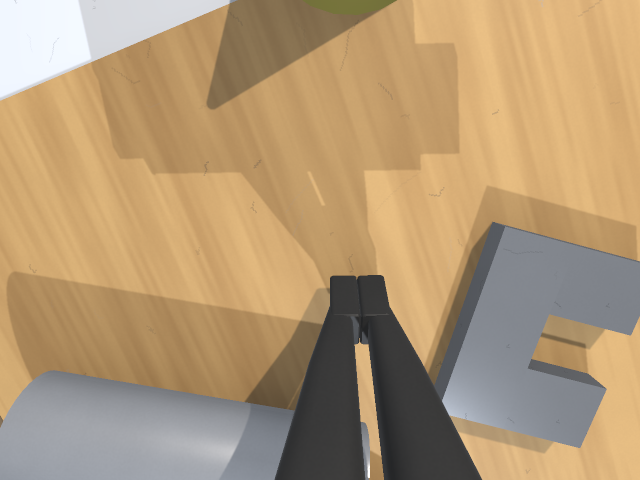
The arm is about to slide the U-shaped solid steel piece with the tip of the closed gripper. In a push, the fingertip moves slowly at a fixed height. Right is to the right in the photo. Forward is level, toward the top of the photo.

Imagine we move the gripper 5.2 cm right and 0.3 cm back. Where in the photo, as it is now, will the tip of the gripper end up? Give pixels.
[499, 297]

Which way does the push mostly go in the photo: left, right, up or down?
right

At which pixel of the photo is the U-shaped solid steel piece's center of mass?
[530, 335]

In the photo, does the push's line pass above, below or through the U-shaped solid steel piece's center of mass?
Above it

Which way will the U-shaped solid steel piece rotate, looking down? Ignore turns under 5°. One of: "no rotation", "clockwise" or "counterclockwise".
clockwise
